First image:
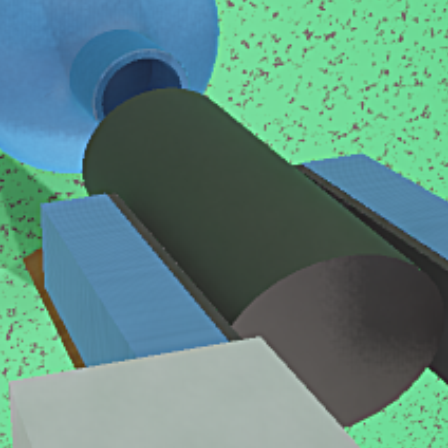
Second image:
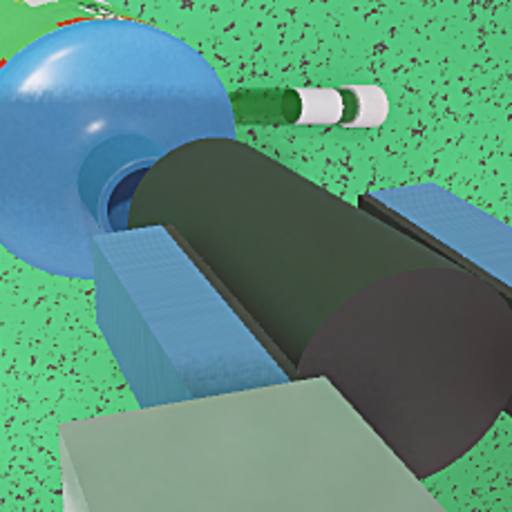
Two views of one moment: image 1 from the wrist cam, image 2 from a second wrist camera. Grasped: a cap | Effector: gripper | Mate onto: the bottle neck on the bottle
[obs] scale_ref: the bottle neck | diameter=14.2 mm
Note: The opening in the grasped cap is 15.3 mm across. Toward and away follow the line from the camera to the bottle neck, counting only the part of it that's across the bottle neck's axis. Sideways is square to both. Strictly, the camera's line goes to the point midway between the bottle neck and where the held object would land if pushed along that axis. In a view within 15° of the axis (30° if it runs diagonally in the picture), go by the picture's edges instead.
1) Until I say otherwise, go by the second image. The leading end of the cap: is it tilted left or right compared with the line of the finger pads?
left
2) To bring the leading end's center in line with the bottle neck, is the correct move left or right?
left
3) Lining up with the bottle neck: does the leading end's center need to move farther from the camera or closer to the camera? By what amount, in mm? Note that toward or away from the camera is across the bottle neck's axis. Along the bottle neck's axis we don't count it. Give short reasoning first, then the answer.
The second image: leading end at [204, 213], bottle neck at [148, 206]
The first image: leading end at [156, 157], bottle neck at [141, 97]
Let g be the gap along the axis, d the offset away from the second image's camera, and s the offset to the right in the second image
s ≈ 4.5 mm
In the second image it looks 4.8 mm out along the axis: 0.56 g + 0.83 d - 0.03 s = 4.8
In the first image it looks 6.3 mm out along the axis: 0.57 g - 0.81 d - 0.1 s = 6.3
Solving: g = 10.4 mm, d = -1.0 mm
So: farther, 1.0 mm
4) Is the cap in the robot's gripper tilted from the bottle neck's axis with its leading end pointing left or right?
left
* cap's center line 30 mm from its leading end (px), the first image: [314, 335]
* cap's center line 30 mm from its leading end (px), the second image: [389, 367]
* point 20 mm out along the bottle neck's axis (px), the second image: [220, 286]
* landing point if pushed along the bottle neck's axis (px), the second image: [168, 179]
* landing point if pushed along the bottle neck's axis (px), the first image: [121, 122]
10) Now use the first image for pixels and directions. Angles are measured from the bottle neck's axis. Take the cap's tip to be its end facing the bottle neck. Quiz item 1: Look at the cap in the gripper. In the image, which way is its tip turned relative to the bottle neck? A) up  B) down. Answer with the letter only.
A
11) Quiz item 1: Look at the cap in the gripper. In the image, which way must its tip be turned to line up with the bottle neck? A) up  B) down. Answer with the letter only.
B
